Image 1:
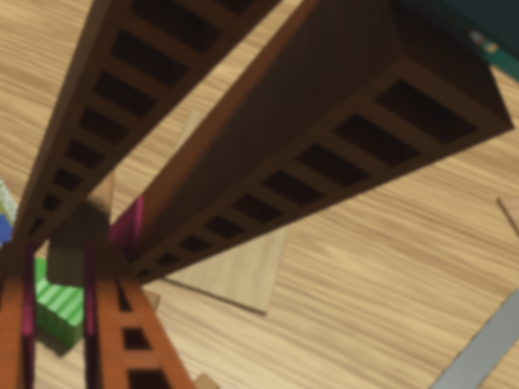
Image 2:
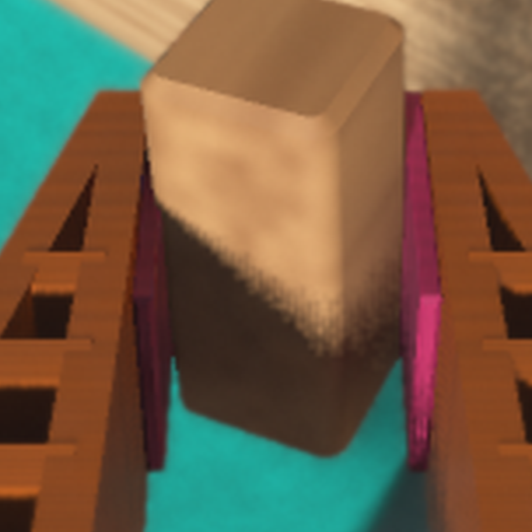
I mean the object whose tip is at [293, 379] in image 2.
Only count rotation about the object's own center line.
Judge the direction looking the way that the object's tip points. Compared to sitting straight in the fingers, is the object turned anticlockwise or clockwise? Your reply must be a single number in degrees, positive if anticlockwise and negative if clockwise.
-25.6
